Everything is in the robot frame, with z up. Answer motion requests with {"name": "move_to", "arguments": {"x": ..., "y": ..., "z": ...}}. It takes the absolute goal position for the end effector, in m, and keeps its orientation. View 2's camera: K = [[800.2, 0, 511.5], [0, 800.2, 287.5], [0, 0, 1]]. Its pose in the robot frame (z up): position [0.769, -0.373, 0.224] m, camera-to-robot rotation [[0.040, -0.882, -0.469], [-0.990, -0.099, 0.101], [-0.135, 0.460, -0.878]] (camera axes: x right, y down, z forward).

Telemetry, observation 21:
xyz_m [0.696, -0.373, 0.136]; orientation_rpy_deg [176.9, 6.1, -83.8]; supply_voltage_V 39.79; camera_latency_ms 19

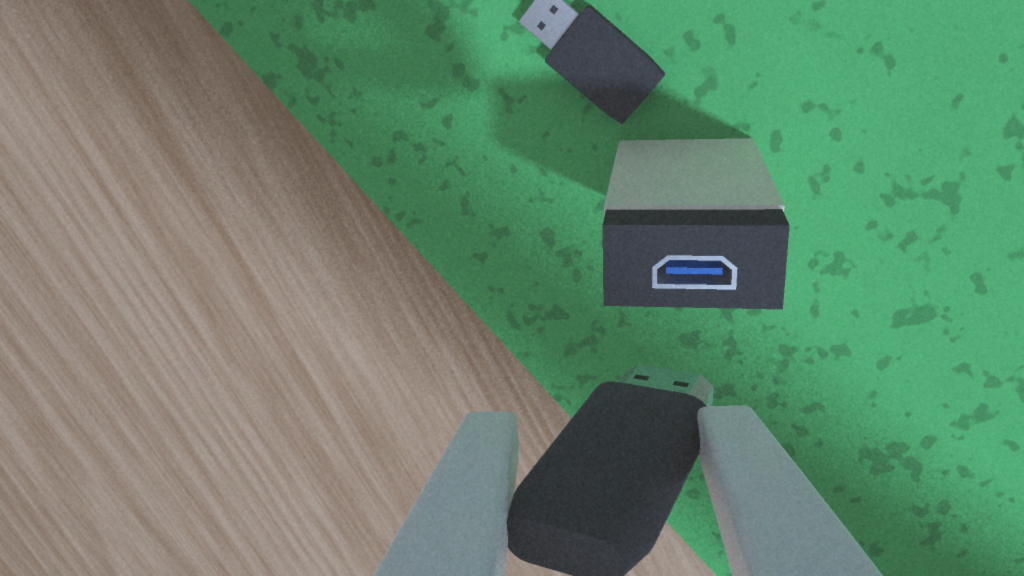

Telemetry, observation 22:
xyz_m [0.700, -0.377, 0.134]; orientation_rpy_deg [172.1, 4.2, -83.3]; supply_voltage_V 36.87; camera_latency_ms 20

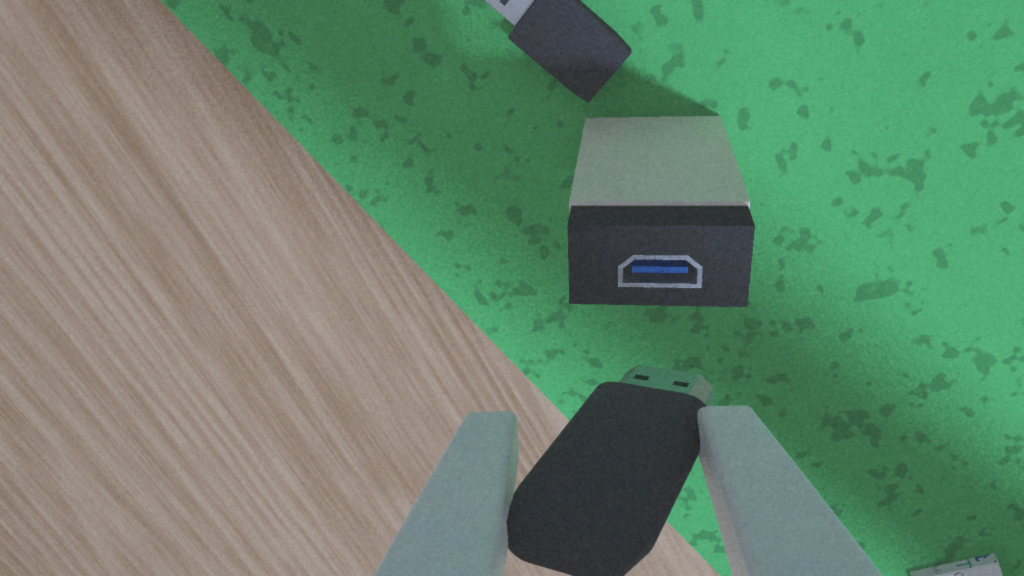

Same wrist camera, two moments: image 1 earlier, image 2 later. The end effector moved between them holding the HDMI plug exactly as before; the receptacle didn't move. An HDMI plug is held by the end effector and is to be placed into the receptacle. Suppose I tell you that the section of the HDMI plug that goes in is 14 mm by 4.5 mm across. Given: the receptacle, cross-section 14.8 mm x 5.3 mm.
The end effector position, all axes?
[0.700, -0.377, 0.134]

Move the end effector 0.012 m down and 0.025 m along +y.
{"name": "move_to", "arguments": {"x": 0.700, "y": -0.352, "z": 0.122}}

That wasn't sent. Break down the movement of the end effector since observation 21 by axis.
[0.004, -0.004, -0.002]
